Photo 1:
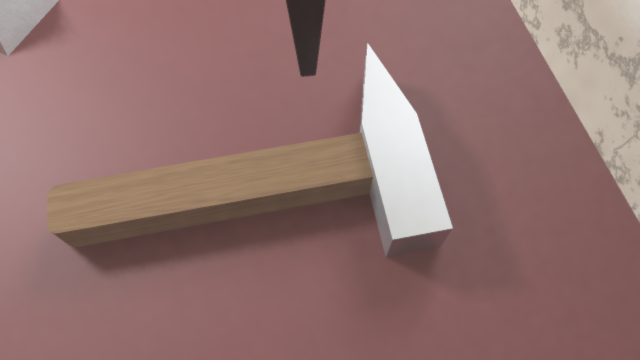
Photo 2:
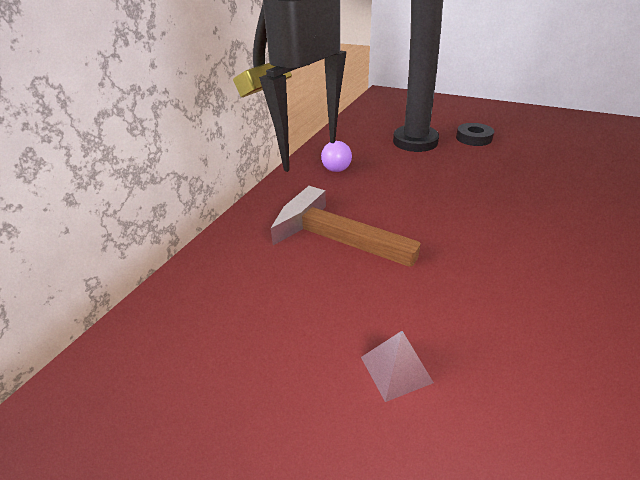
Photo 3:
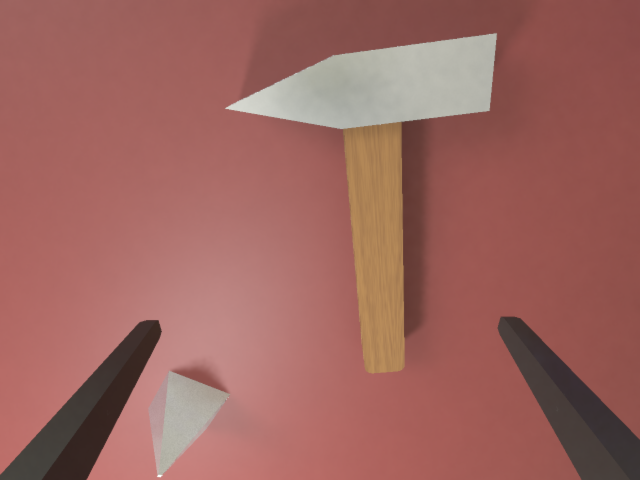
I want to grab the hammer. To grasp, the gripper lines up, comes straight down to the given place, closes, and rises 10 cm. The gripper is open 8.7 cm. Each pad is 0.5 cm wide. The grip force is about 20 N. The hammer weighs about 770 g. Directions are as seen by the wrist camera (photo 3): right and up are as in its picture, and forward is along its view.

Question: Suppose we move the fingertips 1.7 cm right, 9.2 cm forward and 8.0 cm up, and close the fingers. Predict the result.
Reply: It's held firmly, and lifts cleanly.
